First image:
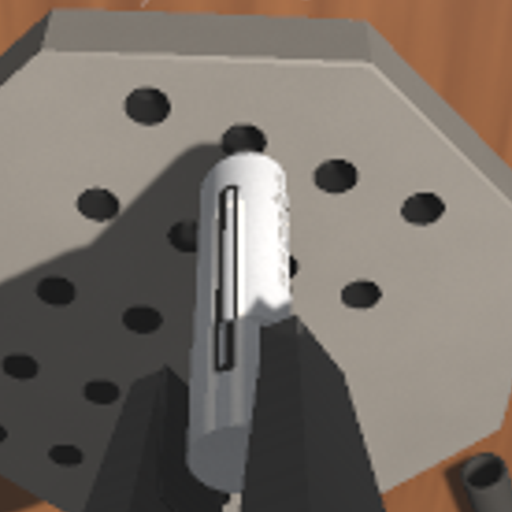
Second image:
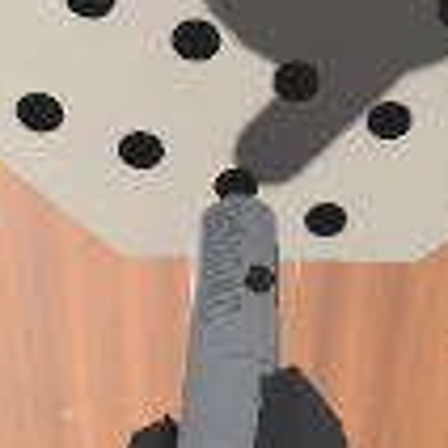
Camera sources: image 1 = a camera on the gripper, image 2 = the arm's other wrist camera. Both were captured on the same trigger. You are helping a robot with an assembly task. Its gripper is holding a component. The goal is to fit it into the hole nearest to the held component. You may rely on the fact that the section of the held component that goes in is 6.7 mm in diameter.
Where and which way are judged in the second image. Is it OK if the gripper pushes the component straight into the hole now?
Yes. It's lined up and straight, so guide it straight in.
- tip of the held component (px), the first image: (243, 163)
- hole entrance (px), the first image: (243, 142)
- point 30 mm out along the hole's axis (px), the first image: (242, 262)
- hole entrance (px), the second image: (236, 186)
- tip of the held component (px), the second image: (235, 206)
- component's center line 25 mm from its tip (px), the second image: (234, 305)
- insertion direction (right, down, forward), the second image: [-0.06, -0.62, 0.78]
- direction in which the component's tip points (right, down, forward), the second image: [-0.06, -0.62, 0.78]
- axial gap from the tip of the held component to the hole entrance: 5.9 mm
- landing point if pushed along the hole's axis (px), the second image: (236, 186)
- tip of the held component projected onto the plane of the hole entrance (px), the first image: (243, 142)
